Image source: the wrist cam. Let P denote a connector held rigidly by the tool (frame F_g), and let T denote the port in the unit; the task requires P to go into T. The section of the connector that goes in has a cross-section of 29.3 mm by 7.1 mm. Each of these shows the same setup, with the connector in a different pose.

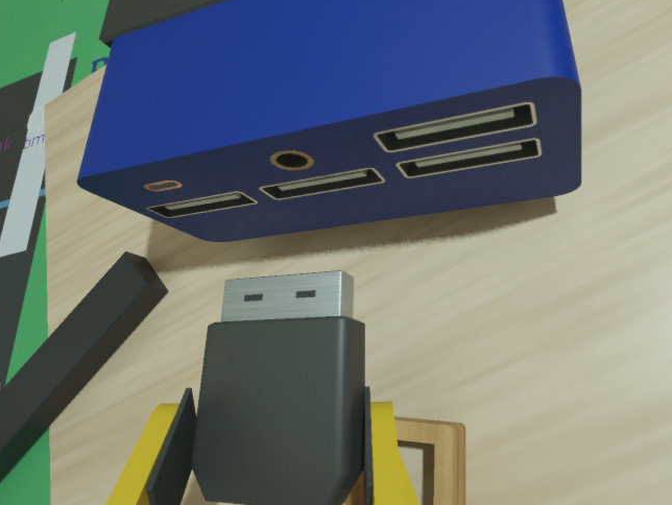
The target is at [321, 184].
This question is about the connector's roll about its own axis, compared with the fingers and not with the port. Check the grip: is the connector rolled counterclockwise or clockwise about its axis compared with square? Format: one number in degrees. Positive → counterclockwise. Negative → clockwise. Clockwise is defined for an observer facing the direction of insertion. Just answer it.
22

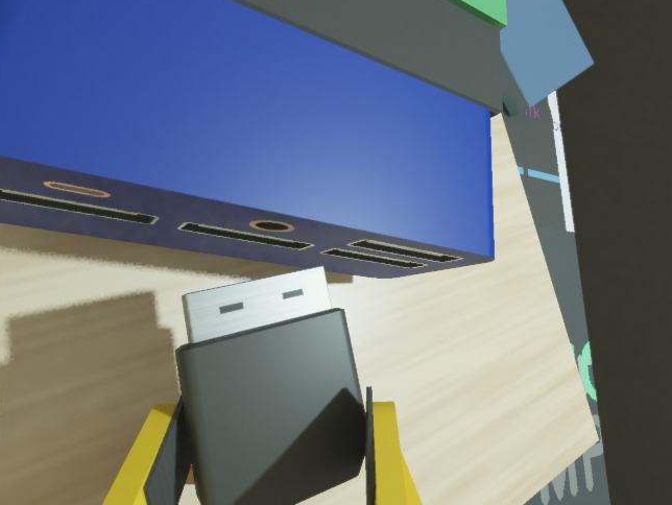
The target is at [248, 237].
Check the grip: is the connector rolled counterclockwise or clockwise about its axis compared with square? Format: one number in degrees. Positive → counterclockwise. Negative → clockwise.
-25

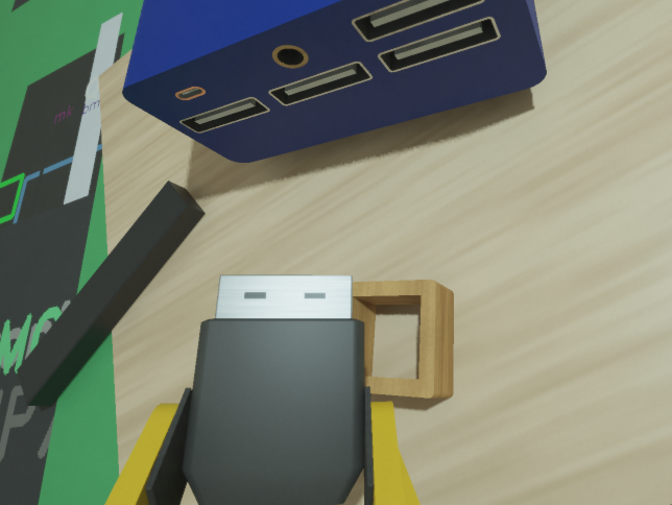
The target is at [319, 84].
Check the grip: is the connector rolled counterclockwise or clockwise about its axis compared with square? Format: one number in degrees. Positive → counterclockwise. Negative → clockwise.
0

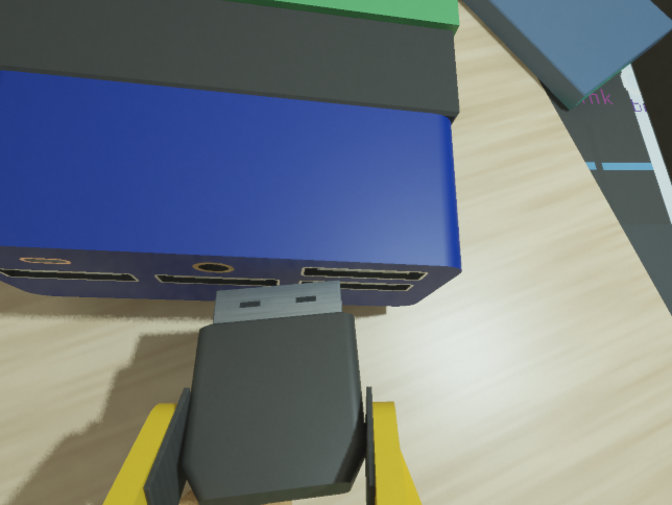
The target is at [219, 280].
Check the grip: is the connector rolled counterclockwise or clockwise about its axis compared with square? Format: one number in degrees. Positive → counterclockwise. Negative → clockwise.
1

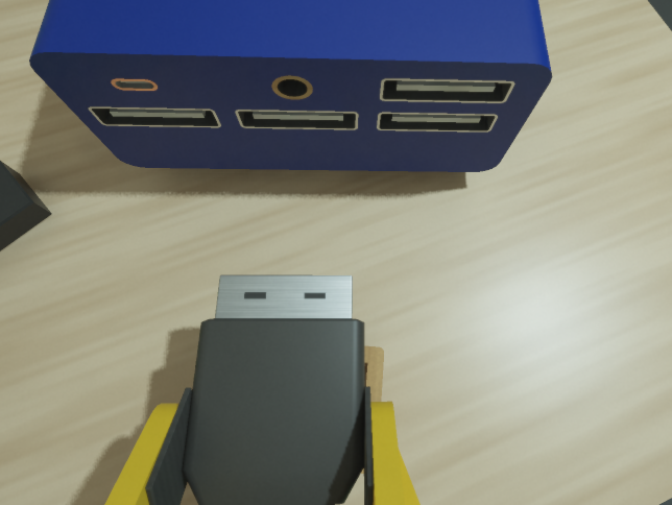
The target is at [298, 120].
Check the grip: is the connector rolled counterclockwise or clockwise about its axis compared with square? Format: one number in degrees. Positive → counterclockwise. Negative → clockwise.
0

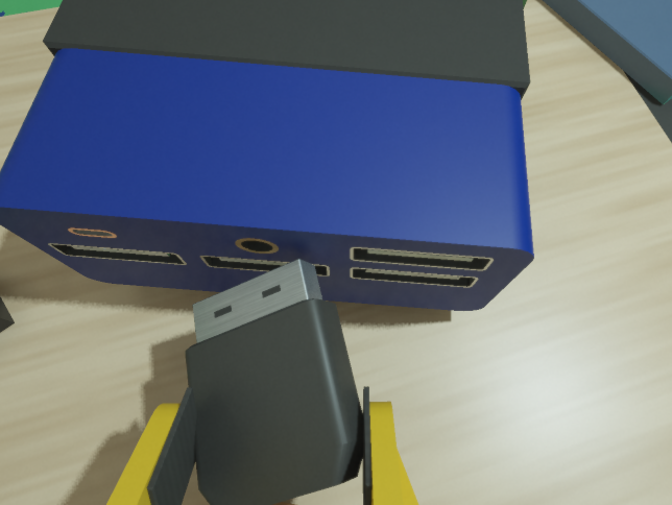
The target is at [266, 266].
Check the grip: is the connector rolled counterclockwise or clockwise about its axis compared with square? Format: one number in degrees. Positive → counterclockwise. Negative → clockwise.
26
